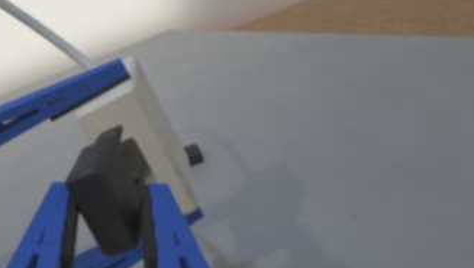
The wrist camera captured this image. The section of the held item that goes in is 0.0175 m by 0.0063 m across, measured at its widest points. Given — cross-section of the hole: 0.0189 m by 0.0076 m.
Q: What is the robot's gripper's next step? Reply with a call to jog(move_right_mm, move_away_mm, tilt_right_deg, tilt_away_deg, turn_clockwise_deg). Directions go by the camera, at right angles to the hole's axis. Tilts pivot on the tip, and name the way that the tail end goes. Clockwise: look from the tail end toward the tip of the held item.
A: jog(4.0, 13.7, 6, 0, -2)
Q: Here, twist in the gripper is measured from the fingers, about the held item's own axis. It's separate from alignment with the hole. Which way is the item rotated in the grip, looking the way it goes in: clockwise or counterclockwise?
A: counterclockwise
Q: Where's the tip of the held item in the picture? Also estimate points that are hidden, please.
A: [123, 153]
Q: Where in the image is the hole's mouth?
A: [136, 165]
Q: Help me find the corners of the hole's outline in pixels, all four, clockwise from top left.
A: [112, 146], [133, 136], [159, 183], [138, 193]
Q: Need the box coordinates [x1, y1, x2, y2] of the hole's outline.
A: [112, 136, 159, 193]
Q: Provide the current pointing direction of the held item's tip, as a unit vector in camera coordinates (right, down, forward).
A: [0.14, -0.42, 0.90]
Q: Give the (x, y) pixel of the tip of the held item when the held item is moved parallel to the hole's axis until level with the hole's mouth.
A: [124, 125]
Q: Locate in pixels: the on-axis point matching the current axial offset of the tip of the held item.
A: [135, 198]
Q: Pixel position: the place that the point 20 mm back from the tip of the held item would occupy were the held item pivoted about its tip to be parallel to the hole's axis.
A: [121, 183]
